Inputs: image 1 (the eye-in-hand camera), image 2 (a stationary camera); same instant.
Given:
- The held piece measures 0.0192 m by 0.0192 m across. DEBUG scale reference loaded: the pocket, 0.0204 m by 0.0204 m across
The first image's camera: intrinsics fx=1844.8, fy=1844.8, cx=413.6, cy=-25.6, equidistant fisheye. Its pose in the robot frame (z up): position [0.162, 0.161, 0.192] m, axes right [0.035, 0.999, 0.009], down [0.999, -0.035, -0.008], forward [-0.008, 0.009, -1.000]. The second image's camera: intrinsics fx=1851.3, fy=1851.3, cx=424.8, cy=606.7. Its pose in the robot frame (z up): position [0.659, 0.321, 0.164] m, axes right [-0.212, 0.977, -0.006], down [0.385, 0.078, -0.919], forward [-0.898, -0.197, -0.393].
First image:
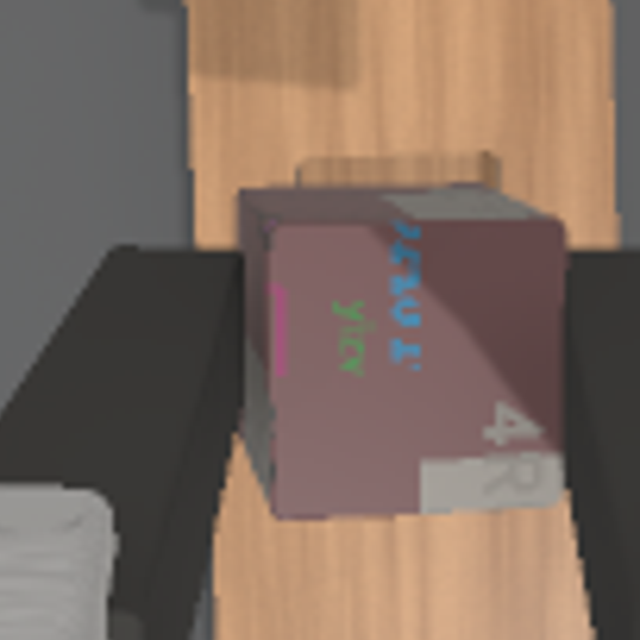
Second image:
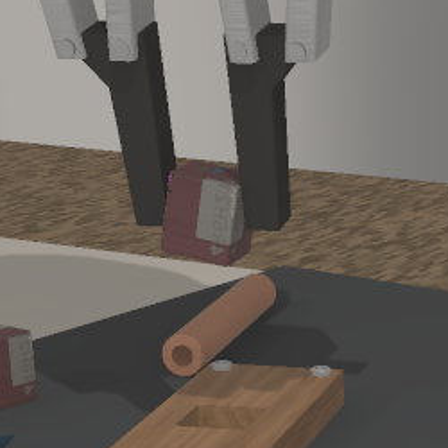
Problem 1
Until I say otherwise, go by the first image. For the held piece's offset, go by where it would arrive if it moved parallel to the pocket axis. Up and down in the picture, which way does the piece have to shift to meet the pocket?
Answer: Down
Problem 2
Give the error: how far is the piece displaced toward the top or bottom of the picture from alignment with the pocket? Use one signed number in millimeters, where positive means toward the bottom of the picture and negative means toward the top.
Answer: -2.5 mm
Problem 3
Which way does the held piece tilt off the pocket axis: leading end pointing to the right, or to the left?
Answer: Left
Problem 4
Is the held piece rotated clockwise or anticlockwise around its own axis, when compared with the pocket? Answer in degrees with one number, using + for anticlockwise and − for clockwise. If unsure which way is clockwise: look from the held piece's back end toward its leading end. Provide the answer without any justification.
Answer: -2
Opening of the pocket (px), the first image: (401, 257)
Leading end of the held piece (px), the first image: (364, 312)
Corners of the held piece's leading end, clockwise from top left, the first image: (234, 186), (490, 182), (488, 431), (237, 441)
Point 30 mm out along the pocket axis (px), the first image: (402, 309)
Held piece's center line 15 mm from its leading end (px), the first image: (401, 351)
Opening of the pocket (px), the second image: (221, 416)
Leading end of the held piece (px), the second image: (205, 251)
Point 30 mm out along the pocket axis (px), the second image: (215, 310)
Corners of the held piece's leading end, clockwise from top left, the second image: (159, 251), (185, 236), (251, 252), (227, 267)
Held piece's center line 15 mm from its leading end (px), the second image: (212, 196)
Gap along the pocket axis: 45.5 mm
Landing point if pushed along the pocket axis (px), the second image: (214, 413)
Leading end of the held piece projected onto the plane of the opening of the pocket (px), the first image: (372, 232)
